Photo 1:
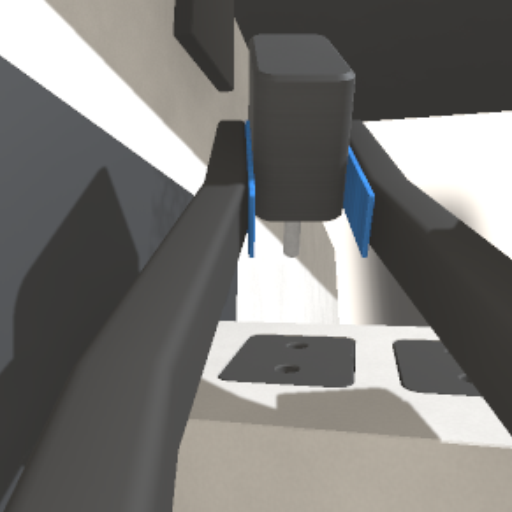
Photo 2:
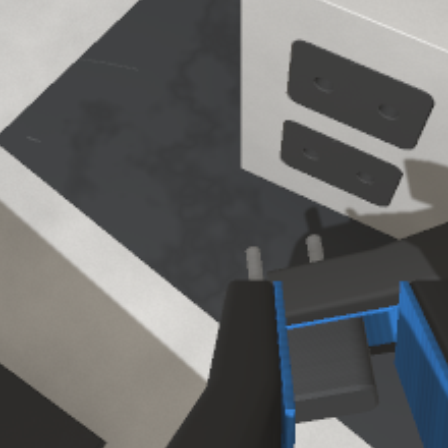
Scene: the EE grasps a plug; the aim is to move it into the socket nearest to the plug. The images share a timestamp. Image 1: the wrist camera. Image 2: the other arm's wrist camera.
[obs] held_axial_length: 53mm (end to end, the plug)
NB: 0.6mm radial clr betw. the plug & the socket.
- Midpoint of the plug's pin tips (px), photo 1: (287, 231)
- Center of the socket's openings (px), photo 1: (292, 356)
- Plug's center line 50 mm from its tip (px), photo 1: (295, 64)
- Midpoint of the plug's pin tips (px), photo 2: (282, 243)
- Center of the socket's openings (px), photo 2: (337, 166)
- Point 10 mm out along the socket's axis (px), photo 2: (324, 191)
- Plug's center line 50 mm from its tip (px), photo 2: (305, 399)
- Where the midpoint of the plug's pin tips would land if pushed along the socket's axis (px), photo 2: (324, 160)
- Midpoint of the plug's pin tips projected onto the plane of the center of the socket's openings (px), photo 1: (293, 350)
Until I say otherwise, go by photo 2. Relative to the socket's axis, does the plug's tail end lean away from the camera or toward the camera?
Toward
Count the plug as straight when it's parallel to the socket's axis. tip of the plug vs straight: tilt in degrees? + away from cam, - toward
+15°
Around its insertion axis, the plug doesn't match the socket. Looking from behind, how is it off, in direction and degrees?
Counter-clockwise by 14°
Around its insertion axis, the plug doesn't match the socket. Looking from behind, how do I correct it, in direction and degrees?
Clockwise by 14°
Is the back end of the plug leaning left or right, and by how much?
Right, 30°
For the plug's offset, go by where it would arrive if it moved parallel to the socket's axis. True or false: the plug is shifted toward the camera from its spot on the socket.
False
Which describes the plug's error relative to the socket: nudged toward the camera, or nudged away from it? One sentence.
It's nudged away from the camera.
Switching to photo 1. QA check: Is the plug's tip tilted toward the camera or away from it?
The tip is tilted 33° away from the camera.
